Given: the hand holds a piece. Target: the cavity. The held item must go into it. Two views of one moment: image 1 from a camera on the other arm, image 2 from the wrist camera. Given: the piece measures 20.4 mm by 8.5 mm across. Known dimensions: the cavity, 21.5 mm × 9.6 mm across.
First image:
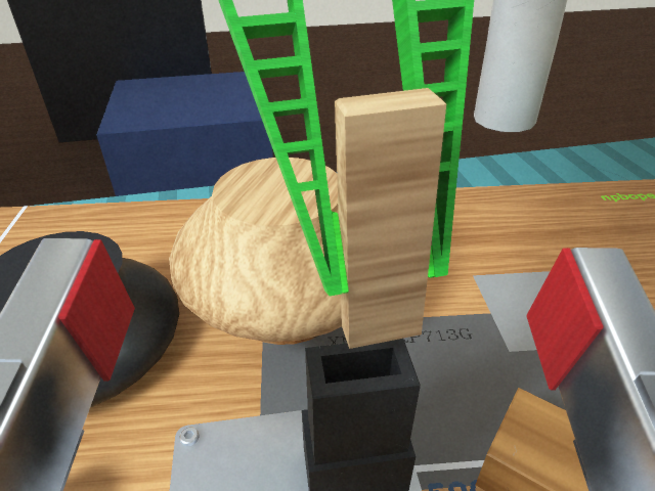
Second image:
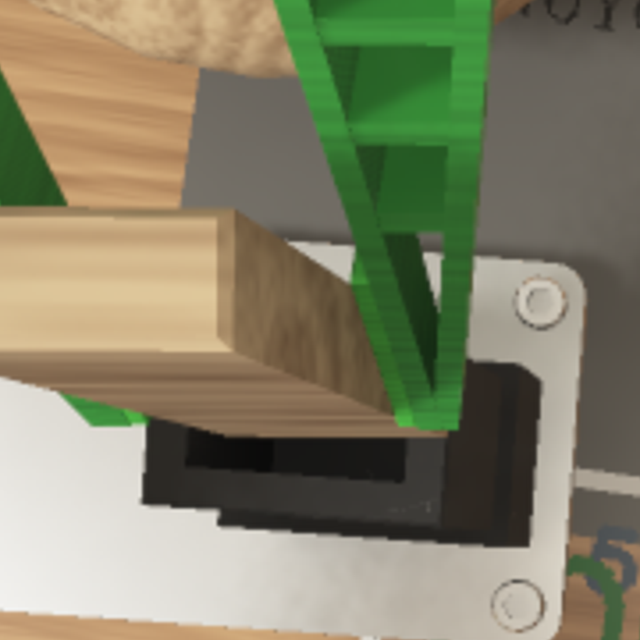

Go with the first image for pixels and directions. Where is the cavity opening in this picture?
(360, 364)

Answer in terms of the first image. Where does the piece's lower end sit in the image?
(380, 332)

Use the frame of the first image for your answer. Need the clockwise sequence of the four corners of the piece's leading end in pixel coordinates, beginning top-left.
(345, 329), (408, 317), (417, 335), (351, 347)

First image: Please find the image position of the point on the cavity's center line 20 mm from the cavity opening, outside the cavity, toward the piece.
(363, 315)

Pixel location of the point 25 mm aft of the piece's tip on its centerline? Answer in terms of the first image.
(383, 262)

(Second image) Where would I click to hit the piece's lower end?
(342, 392)

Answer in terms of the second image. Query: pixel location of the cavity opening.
(298, 426)

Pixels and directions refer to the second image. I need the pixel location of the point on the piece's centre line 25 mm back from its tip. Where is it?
(264, 361)

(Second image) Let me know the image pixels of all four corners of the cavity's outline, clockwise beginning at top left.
(192, 369), (411, 387), (404, 483), (185, 466)

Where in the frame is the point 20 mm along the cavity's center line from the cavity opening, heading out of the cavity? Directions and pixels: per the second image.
(243, 412)

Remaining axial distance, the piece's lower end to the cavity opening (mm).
9 mm

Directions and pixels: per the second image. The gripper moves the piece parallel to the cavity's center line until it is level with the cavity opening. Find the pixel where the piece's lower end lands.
(362, 400)

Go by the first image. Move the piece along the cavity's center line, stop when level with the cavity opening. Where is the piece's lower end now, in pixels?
(378, 353)

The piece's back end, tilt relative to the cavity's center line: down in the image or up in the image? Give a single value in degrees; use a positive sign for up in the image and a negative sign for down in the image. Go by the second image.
1.3

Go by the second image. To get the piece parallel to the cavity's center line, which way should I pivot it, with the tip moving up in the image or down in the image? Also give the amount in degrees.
1.3° up

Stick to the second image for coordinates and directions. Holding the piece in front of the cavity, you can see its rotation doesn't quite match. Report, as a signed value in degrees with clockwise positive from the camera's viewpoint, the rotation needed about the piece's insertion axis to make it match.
+3.8 degrees

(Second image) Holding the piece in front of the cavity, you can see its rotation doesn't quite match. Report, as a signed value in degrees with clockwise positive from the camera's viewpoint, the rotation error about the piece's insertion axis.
-3.8 degrees

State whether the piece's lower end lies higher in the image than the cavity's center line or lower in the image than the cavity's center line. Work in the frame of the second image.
Higher

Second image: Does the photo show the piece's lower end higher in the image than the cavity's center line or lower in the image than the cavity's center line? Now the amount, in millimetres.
3 mm higher

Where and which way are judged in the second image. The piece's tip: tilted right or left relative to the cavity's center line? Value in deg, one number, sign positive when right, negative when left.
2.0
